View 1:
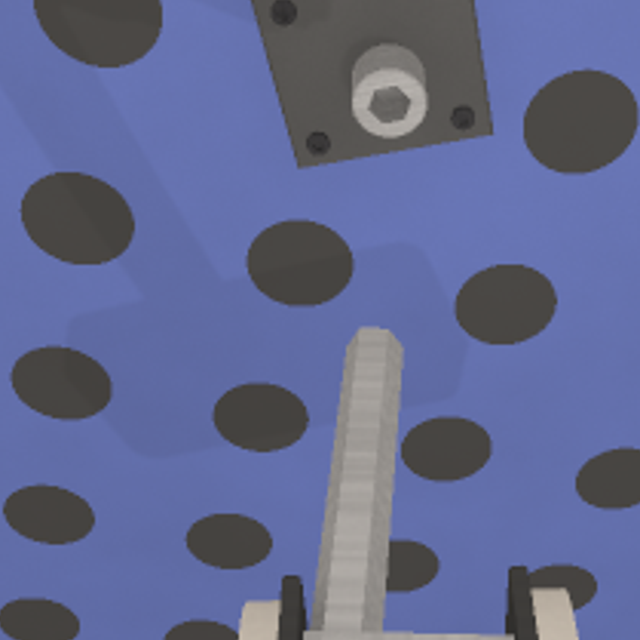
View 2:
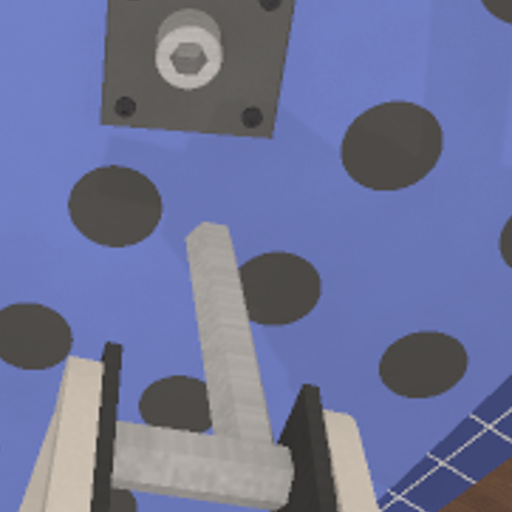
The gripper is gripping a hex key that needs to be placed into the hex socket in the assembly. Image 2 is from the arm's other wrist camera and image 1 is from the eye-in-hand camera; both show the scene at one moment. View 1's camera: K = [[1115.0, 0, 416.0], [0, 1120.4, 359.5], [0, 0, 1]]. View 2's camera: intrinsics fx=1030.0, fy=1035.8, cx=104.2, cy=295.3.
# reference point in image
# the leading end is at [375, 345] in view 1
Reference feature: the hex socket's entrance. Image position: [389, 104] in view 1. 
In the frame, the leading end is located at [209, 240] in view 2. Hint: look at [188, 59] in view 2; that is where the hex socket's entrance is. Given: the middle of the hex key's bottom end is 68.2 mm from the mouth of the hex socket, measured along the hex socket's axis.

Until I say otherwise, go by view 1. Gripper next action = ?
Tilt the hex key's tail end 4° to the right, pivoting on its leading end. Turn it 9° anticlockwise, as seen from its tail end. Shift the hex key 3.3 mm to the right. Then guide it straight in.
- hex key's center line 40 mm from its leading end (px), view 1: [350, 585]
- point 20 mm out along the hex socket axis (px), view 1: [392, 161]
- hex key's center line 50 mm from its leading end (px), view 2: [250, 473]
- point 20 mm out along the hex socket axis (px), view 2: [188, 100]
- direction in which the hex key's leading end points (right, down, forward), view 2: [-0.01, -0.58, 0.81]
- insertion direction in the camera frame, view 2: [0.07, -0.58, 0.81]
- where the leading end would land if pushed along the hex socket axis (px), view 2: [203, 64]
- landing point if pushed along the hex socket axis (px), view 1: [371, 104]
